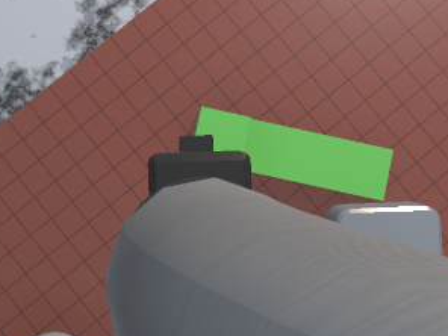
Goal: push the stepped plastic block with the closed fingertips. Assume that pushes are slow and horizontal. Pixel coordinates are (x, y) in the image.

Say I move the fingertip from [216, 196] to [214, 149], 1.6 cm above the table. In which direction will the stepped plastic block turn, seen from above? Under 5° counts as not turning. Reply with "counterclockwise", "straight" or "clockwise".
clockwise
